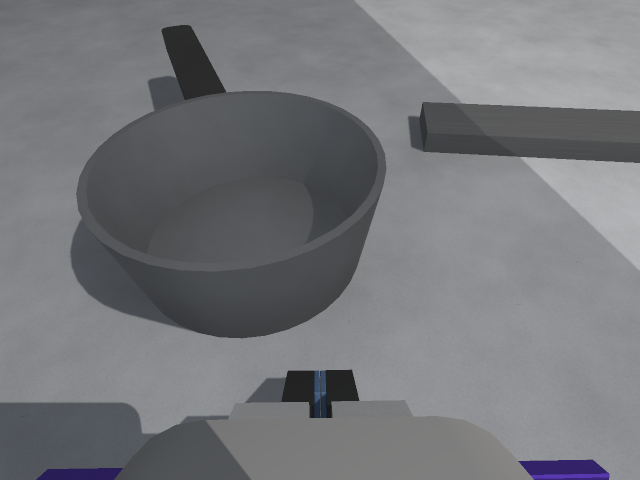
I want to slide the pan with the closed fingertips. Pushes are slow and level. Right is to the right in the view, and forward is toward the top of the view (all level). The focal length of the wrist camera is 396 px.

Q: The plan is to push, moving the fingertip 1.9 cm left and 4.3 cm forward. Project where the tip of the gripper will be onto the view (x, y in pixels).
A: [275, 291]

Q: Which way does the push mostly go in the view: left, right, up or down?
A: up

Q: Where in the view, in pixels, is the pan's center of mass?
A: [242, 201]

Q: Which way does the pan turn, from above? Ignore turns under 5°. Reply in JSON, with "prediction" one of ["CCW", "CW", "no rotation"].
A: {"prediction": "no rotation"}
